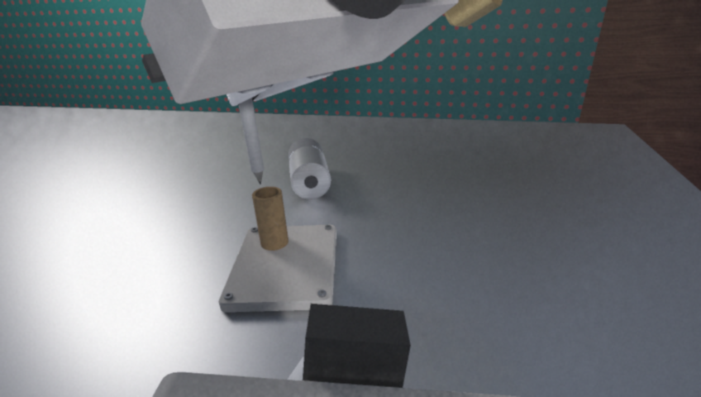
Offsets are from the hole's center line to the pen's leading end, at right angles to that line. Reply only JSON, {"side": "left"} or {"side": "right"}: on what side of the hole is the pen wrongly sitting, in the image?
{"side": "left"}
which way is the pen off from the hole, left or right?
left
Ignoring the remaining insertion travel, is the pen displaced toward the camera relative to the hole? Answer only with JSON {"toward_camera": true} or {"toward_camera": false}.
{"toward_camera": false}
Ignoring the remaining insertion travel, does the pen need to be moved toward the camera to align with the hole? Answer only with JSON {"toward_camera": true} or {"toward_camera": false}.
{"toward_camera": true}
